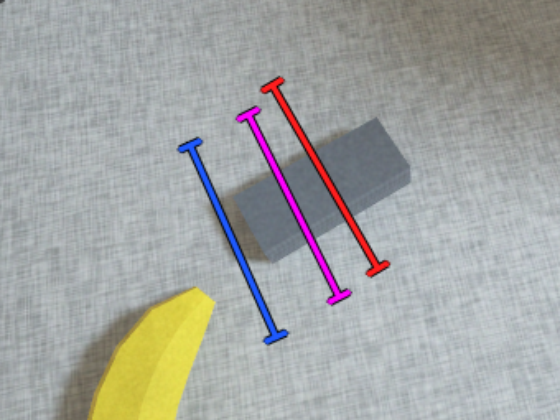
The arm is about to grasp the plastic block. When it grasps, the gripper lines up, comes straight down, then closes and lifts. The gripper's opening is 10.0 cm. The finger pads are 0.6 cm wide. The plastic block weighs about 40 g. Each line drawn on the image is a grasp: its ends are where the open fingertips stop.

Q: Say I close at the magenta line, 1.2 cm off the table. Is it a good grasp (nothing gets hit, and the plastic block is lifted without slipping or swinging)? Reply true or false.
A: true
